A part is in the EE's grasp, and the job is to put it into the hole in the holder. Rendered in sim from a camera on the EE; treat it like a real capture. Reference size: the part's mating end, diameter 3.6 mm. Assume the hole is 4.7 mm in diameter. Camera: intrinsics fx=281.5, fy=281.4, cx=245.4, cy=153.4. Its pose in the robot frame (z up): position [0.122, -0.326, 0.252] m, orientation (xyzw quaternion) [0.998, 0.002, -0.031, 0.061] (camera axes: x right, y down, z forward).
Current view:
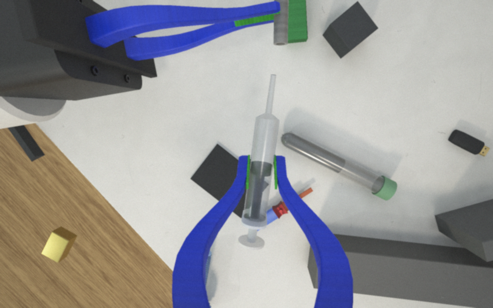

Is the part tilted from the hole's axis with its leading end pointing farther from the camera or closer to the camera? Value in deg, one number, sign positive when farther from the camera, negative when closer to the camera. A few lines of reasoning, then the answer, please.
If it were straight, the part would be seen about 83° from end-on
It's seen about 84° from end-on
Its rear end leans 84 - 83 = 1° farther from the camera, so its leading end points closer to the camera
Answer: -1

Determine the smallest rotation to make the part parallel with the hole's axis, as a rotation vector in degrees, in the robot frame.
[-1, 0, 7]

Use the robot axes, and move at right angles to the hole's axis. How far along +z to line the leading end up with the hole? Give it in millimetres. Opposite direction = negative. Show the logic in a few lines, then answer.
Move right ≈ 3.4 mm, along [1.00, 0.00, 0.04]
Move farther from the camera ≈ 2.0 mm, along [0.04, 0.03, -1.00]
z: 3.4 × 0.04 + 2.0 × -1.0 = -1.9 mm
Answer: -1.9

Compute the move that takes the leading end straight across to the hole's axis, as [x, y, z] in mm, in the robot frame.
[3.5, 0.1, -1.8]

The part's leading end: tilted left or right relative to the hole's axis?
Right

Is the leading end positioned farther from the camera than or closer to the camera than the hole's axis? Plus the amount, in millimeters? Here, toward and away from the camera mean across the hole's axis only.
Can't tell exactly from this view: somewhere between 10.0 mm closer and 0.0 mm. A closer look or another angle would help.

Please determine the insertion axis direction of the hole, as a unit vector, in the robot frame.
[0.00, 1.00, 0.03]

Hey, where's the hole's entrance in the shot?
[280, 43]

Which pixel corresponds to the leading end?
[273, 74]

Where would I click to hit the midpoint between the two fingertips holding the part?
[261, 157]

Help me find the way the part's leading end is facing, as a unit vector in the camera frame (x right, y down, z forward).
[0.12, -0.98, -0.17]

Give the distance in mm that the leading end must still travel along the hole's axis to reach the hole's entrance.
16.1 mm

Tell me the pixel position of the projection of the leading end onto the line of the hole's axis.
[280, 75]
